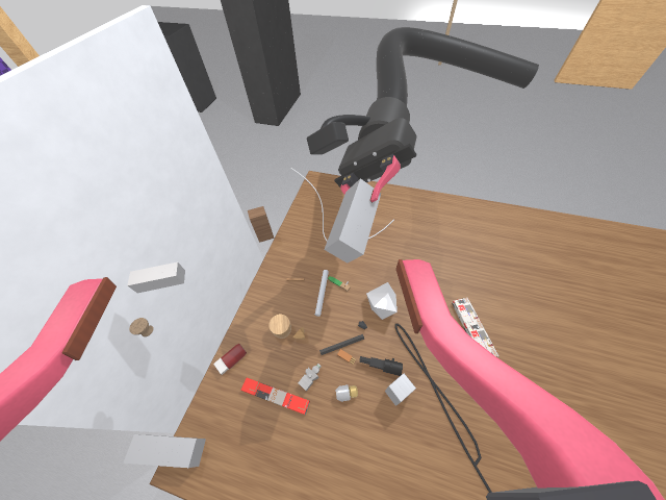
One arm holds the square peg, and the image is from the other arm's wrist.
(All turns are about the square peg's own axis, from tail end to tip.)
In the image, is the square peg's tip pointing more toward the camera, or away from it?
toward
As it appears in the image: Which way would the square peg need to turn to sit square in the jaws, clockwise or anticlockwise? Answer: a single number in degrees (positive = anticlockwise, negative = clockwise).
-17
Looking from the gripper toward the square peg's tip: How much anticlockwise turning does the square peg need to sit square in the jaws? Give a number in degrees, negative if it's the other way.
17
